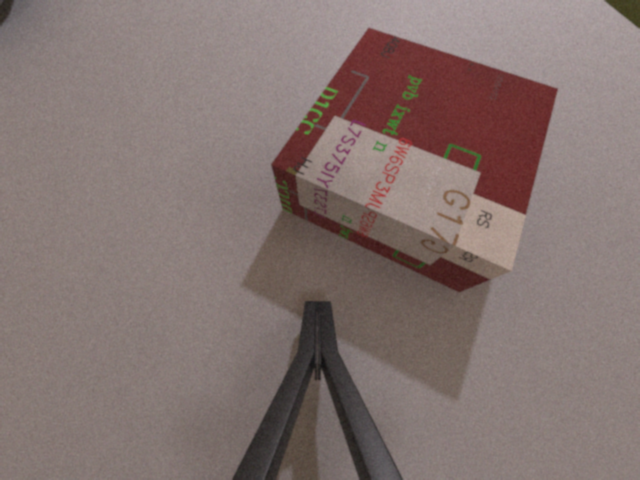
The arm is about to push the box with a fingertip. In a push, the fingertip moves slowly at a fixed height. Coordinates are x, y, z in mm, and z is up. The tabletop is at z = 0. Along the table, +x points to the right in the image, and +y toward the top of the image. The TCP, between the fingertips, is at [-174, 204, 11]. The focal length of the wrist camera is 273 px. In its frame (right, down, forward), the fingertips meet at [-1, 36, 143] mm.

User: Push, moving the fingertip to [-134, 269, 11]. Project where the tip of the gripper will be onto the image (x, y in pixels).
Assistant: [382, 201]

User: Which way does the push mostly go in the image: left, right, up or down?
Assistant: up

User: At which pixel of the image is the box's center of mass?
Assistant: [411, 152]

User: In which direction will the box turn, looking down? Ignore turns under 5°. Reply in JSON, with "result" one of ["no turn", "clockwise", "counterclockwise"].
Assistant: {"result": "no turn"}

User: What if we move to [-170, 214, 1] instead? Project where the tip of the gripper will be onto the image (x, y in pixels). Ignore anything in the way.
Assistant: [324, 293]
